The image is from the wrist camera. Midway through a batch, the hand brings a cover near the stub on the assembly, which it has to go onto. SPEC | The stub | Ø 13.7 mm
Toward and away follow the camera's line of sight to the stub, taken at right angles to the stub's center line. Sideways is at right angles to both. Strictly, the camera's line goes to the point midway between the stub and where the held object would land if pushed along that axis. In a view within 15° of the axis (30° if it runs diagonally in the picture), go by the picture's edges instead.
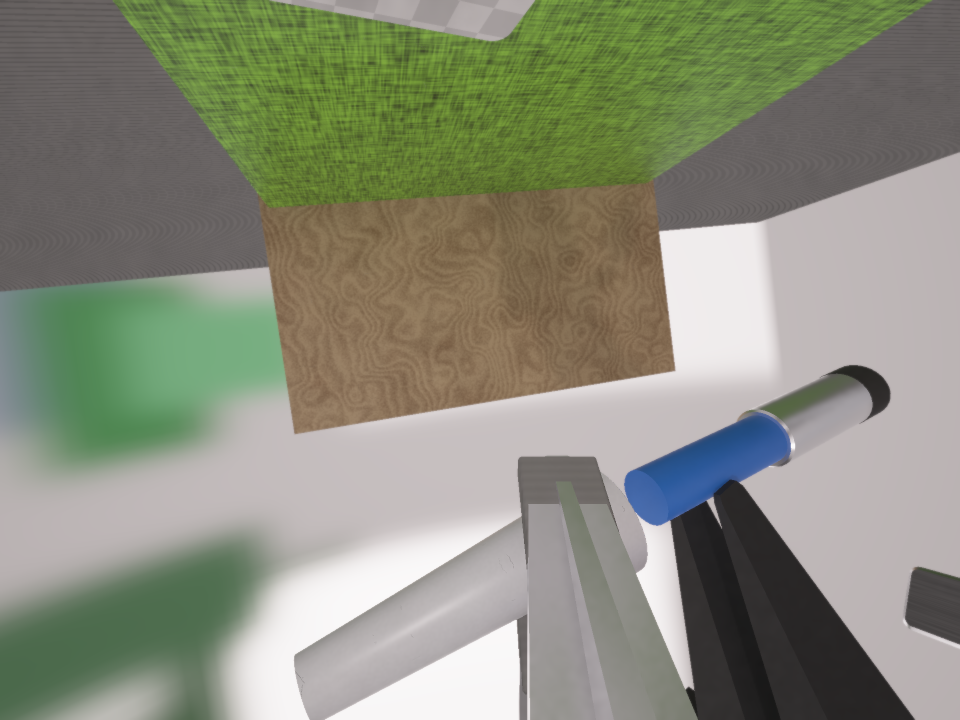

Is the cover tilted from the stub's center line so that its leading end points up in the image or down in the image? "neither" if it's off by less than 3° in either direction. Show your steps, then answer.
Leading end at [607, 517]
50 mm back along its center line: [403, 632]
If it were straight, that would be at [400, 621]
The difference has a component of 12.0 px down in the image
At about 5.89 px/mm, that's 12.0 / 5.89 = 2.0 mm
Its back end leans asin(2.0 / 50) = 2° that way, so its leading end points up in the image
Answer: neither

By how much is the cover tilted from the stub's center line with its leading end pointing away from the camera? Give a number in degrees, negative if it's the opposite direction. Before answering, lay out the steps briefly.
Leading end at [607, 517]
50 mm back along its center line: [403, 632]
If it were straight, that would be at [400, 621]
The difference has a component of 2.2 px away from the camera
At about 0.56 px/mm, that's 2.2 / 0.56 = 3.9 mm
Its back end leans asin(3.9 / 50) = 4° that way, so its leading end points toward the camera
Answer: -4

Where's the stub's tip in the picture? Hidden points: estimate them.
[645, 497]

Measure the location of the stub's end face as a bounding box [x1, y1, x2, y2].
[624, 470, 668, 525]

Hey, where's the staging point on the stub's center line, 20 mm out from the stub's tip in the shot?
[579, 530]

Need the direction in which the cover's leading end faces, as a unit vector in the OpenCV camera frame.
[0.88, -0.32, 0.36]

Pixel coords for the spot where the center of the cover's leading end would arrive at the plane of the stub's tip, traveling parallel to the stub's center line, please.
[644, 498]
